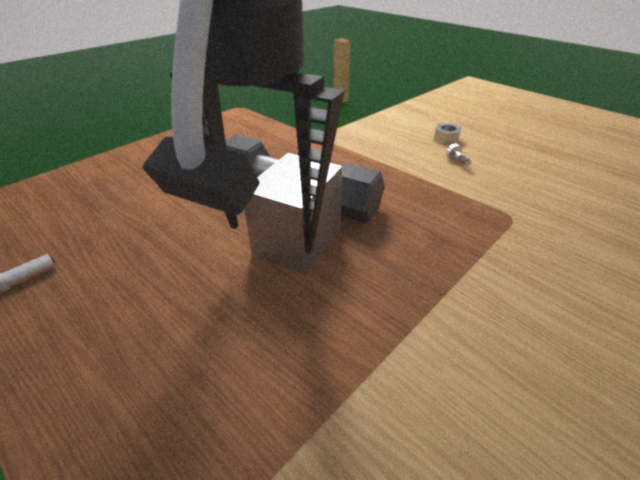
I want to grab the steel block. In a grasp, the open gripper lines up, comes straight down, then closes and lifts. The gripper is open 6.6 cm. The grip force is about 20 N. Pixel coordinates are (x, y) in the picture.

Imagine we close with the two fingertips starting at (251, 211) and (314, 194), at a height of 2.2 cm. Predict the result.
It slips out of the fingers as they lift.
